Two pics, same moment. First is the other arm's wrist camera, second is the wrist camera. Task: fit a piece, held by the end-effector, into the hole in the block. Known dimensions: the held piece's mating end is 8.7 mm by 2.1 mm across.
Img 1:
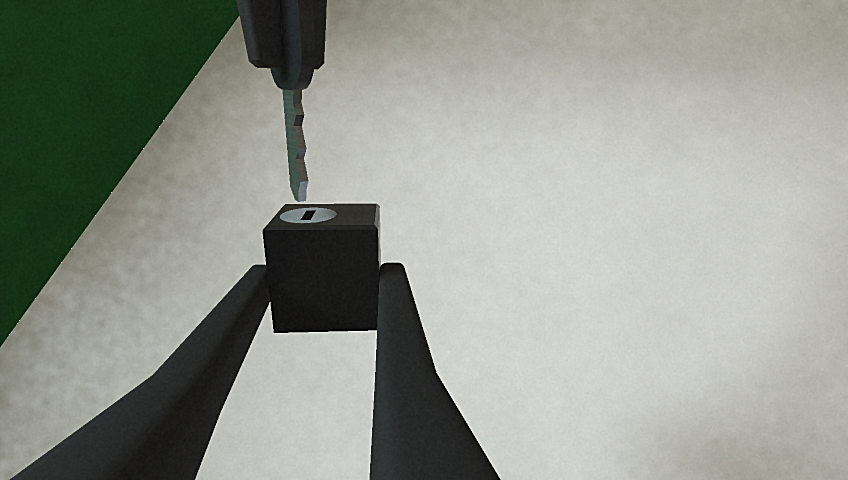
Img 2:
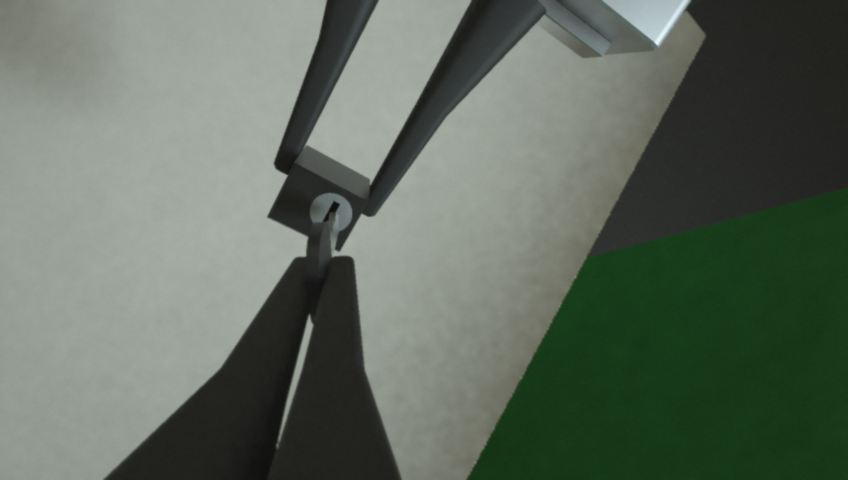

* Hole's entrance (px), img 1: [308, 215]
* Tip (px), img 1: [300, 200]
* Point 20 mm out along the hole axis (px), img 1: [302, 139]
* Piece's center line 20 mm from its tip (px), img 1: [294, 121]
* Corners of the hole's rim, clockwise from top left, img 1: [306, 210], [316, 210], [310, 220], [300, 220]
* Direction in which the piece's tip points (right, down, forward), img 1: [-0.01, 0.95, 0.32]
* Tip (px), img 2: [335, 217]
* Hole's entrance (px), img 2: [331, 213]
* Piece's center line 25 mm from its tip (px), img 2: [327, 248]
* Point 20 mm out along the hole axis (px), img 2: [325, 235]
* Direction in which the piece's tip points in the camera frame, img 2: [-0.08, -0.41, 0.91]
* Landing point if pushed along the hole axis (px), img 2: [336, 213]
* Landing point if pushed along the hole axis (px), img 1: [301, 216]

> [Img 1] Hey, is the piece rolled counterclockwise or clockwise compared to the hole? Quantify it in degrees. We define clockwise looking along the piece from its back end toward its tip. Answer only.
Counterclockwise, 30 deg

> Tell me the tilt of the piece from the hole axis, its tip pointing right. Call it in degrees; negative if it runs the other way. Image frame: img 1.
0

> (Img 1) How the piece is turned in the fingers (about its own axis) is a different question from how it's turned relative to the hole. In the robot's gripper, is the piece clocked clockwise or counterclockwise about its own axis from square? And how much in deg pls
0 deg

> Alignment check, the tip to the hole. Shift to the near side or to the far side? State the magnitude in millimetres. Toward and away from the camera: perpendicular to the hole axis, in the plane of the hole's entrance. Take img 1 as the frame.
Far side, 0.5 mm

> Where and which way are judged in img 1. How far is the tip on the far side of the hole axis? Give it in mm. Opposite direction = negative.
-0.5

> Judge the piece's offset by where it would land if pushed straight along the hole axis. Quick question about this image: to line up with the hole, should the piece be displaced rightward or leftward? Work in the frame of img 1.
It should be displaced rightward.

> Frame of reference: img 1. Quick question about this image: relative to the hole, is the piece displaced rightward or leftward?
It's displaced leftward.

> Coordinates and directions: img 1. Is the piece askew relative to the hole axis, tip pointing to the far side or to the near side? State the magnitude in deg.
Near side, 1 deg
